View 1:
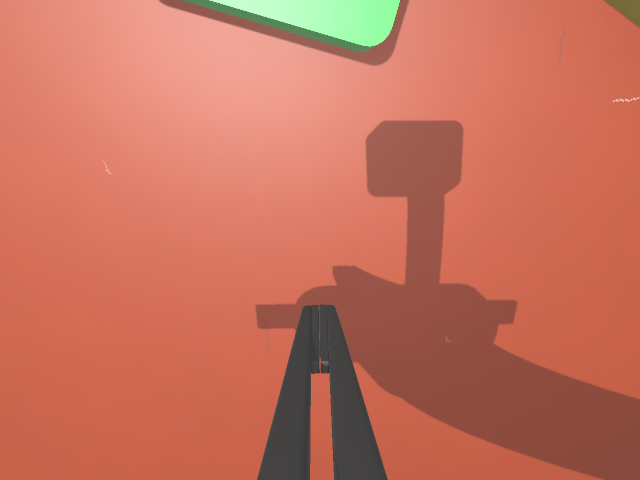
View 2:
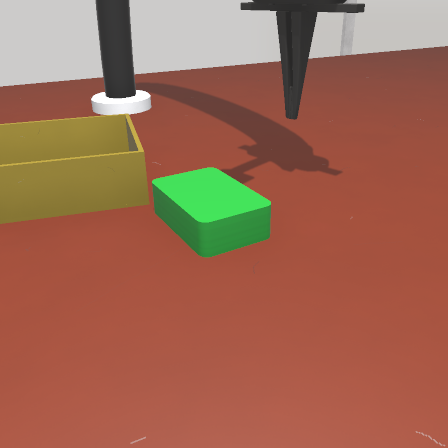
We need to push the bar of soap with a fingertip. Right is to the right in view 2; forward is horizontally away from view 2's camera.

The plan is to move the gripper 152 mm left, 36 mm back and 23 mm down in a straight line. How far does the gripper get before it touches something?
About 136 mm
